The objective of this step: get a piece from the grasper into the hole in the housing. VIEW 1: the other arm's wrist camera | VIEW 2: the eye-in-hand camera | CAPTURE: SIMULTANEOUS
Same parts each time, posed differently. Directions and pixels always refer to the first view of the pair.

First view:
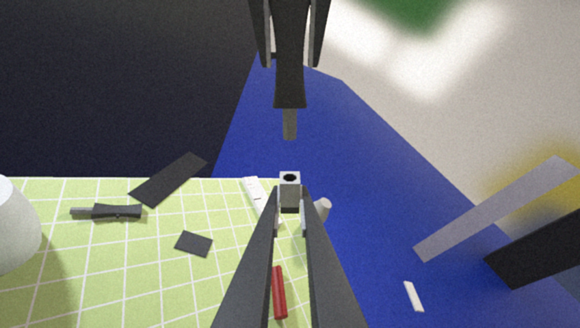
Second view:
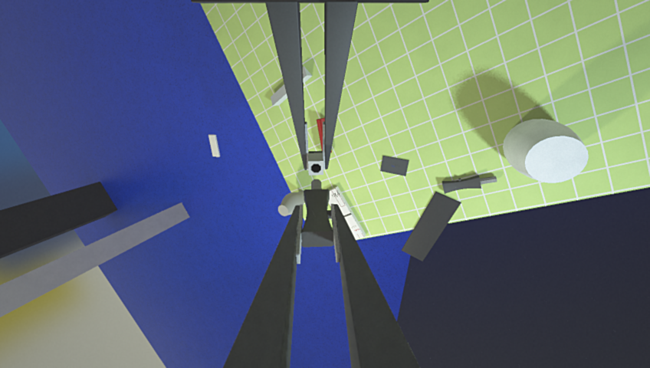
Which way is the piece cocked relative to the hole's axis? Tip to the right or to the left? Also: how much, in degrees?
0.0°

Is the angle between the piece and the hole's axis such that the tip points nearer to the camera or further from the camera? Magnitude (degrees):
0.0°

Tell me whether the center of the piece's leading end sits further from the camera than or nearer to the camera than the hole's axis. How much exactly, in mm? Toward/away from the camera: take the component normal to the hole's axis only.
0.0 mm
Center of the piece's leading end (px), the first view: x=289, y=137
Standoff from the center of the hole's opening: 25.2 mm

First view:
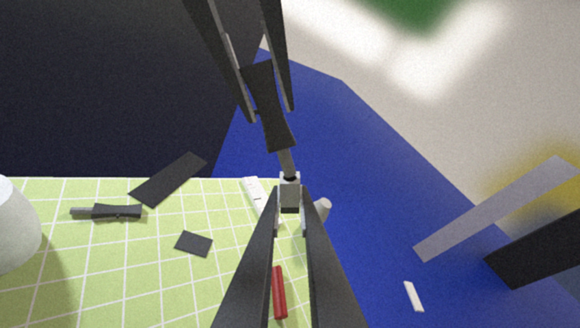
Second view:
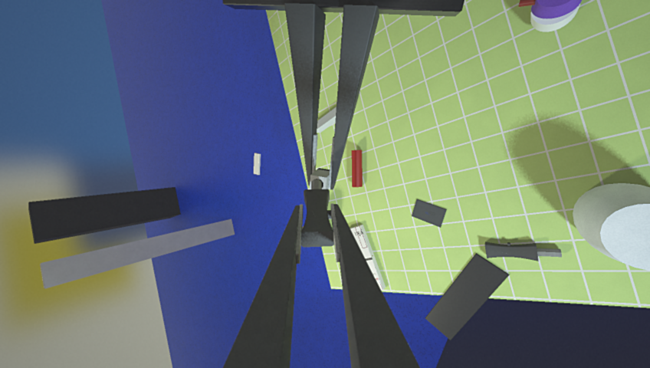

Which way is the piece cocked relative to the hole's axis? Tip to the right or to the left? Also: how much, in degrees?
Right, 15.9°

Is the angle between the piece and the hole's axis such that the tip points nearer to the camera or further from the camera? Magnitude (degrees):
Nearer, 9.4°

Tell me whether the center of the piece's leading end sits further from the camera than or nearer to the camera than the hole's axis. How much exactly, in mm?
Nearer, 1.8 mm
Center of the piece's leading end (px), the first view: x=290, y=174
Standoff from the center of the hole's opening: 3.4 mm

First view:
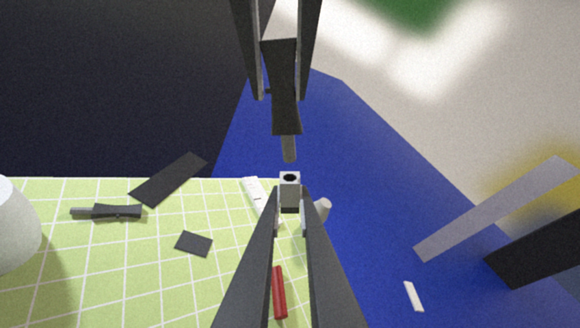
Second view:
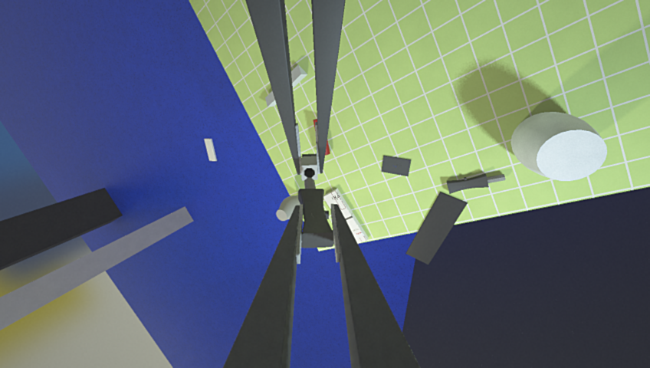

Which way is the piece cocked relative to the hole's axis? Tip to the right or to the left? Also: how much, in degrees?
Right, 4.7°

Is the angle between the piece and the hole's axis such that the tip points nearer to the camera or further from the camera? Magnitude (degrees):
Nearer, 2.1°

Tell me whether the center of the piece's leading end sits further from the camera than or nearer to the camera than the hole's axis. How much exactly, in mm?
Further, 1.7 mm
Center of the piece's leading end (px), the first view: x=289, y=159
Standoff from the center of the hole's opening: 10.7 mm

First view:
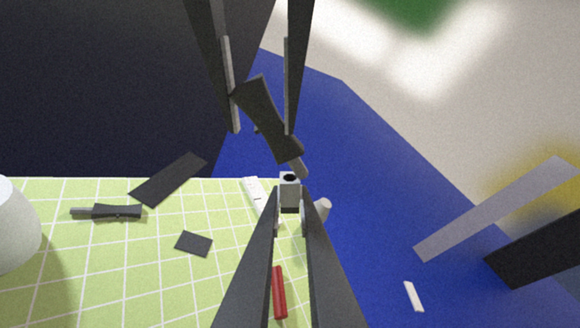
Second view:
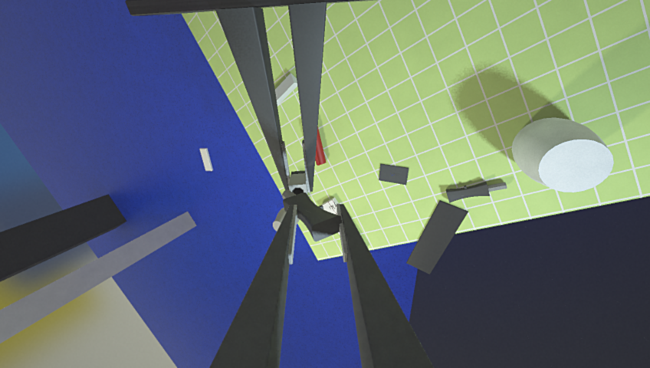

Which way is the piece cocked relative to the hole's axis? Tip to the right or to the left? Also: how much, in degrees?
Right, 25.6°

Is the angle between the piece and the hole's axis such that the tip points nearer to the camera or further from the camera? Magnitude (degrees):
Further, 10.7°

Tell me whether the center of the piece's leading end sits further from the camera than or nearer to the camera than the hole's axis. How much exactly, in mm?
Further, 0.3 mm
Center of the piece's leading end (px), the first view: x=303, y=174
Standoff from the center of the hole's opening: 1.7 mm
